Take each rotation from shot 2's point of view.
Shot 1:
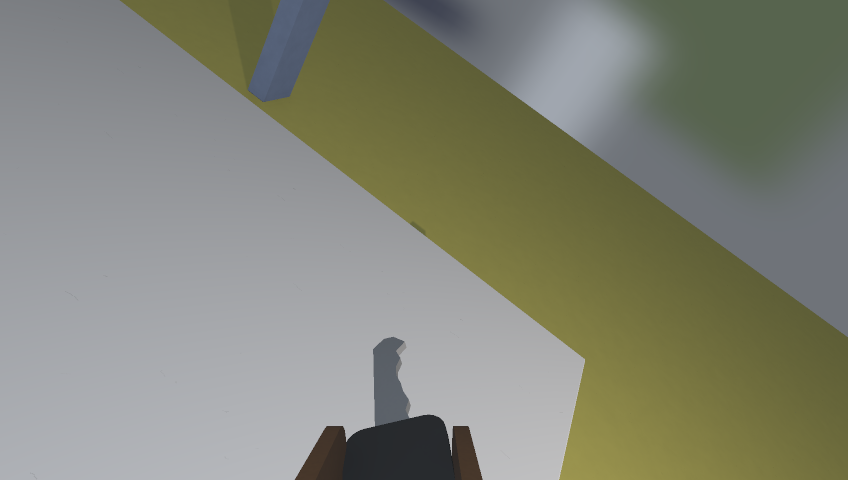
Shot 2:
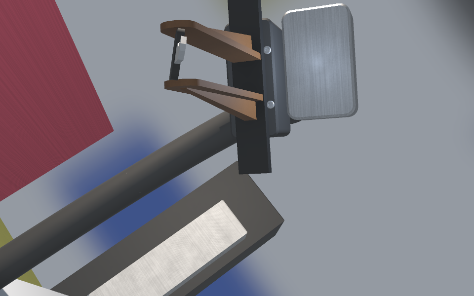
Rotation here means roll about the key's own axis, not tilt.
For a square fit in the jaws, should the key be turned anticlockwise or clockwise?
anticlockwise
